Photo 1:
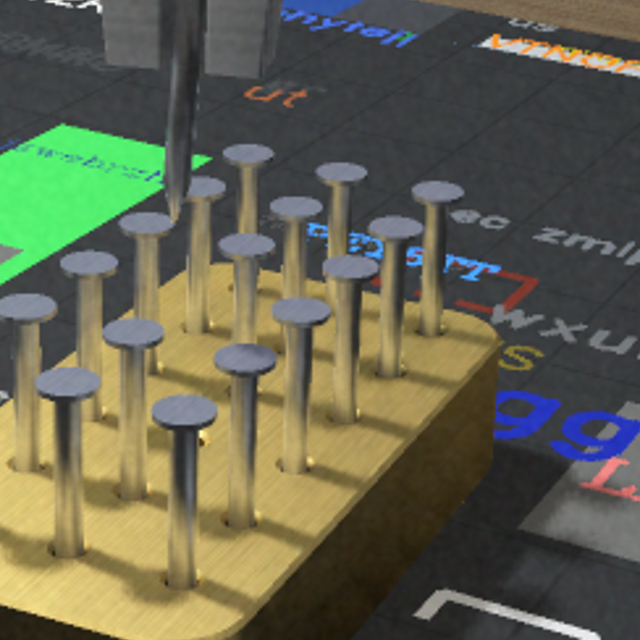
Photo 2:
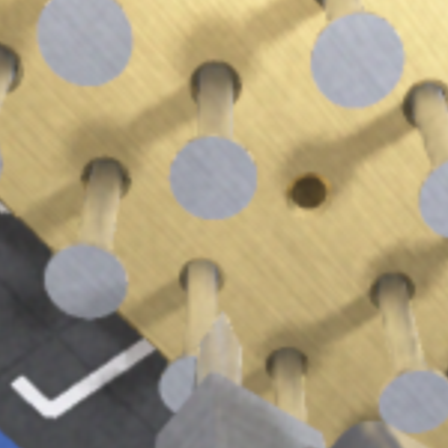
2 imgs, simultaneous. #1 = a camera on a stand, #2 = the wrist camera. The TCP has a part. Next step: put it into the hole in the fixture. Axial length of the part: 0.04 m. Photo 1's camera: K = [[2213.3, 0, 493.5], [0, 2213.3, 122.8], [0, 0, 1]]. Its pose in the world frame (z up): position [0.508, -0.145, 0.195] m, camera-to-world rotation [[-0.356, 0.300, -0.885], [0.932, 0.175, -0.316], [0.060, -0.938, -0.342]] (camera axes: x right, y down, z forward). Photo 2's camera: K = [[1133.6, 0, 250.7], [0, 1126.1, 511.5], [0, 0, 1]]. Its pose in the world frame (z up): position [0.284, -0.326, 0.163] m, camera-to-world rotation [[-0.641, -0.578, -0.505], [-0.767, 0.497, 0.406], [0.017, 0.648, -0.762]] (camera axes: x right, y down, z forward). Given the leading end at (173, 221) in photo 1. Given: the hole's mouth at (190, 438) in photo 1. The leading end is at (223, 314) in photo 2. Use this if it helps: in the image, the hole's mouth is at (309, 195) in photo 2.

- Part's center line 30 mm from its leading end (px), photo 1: (189, 29)
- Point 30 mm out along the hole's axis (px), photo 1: (193, 265)
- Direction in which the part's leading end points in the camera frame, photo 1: [-0.13, 0.93, 0.36]
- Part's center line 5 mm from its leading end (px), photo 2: (220, 344)
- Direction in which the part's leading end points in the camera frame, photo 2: [0.03, -0.68, 0.73]
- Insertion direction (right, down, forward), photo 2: [-0.02, -0.65, 0.76]
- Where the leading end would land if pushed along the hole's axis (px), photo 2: (223, 138)
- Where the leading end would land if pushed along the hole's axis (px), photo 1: (170, 479)
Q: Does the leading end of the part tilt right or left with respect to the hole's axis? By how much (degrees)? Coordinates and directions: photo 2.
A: Right, 3.0°
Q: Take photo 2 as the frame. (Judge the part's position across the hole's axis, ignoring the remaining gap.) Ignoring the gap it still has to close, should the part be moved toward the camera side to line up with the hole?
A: No
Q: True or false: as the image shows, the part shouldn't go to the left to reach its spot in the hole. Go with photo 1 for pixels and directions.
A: True
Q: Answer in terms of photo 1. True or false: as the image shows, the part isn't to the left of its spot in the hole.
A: False
